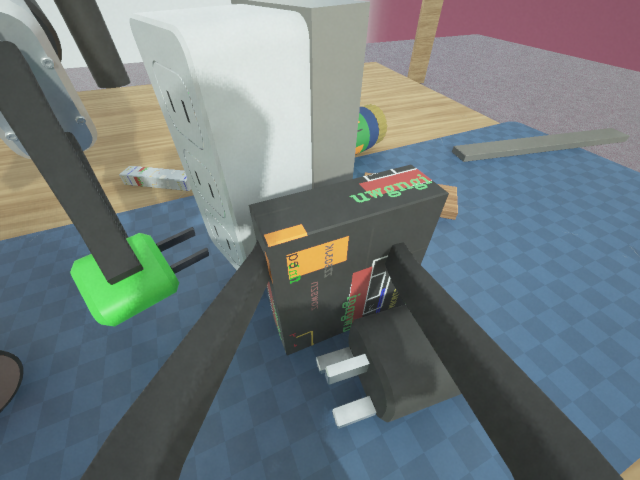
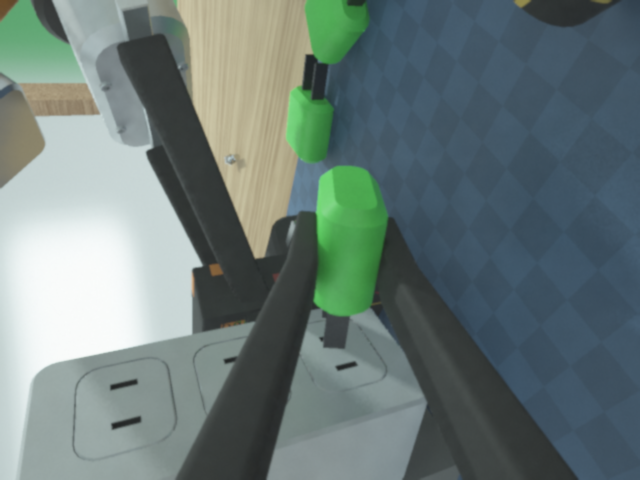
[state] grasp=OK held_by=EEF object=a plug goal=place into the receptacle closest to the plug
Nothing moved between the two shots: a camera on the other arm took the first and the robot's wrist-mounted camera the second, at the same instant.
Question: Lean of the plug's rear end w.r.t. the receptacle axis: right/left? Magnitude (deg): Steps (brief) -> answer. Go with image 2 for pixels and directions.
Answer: Leading end at [332, 332]
30 mm back along its center line: [344, 246]
If it were straight, that would be at [344, 246]
The difference has a component of 0.0 px left
At about 3.82 px/mm, that's 0.0 / 3.82 = 0.0 mm
Its rear end leans asin(0.0 / 30) = 0° that way
Answer: 0 deg
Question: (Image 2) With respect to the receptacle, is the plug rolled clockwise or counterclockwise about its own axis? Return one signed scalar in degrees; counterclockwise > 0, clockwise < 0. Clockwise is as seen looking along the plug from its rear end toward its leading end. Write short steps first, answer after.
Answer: Across its leading end, its midline runs from [322, 331] to [343, 332]
Matched to the receptacle, that would run from [323, 334] to [342, 329]
So it's rolled about 22° clockwise
Answer: -22
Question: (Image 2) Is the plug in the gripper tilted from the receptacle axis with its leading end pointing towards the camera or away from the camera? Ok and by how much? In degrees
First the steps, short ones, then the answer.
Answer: Leading end at [332, 332]
30 mm back along its center line: [344, 246]
If it were straight, that would be at [344, 246]
The difference has a component of 0.0 px away from the camera
At about 1.99 px/mm, that's 0.0 / 1.99 = 0.0 mm
Its rear end leans asin(0.0 / 30) = 0° that way
Answer: 0 deg
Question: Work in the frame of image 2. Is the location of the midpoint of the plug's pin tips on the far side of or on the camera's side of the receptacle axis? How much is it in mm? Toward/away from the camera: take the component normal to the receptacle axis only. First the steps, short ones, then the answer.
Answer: Image 2: leading end at [332, 332], receptacle at [337, 351]
Image 1: leading end at [201, 241], receptacle at [222, 237]
Let g be the gap along the axis, d the offset away from image 2's camera, and s the offset to the right in image 2
s ≈ -2.4 mm
In image 2 it looks 5.2 mm out along the axis: 0.71 g + 0.7 d + 0.01 s = 5.2
In image 1 it looks 9.0 mm out along the axis: 0.98 g - 0.06 d + 0.2 s = 9.0
Solving: g = 9.5 mm, d = -2.2 mm
Answer: camera's side, 2.2 mm
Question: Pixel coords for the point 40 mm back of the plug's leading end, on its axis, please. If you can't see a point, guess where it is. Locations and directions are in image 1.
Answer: [107, 287]
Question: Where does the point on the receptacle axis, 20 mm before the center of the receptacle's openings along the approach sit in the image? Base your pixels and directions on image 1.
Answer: [182, 257]
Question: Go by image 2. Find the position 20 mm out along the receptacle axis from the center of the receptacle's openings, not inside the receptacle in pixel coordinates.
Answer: [345, 300]
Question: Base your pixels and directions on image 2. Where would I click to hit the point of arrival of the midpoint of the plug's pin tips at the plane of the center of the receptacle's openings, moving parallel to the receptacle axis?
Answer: [329, 355]
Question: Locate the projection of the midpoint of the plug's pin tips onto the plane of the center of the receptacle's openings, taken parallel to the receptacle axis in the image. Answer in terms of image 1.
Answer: [219, 231]
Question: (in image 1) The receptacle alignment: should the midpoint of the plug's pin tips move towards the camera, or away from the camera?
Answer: away
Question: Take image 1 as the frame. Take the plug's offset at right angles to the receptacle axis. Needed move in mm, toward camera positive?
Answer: -1.5 mm
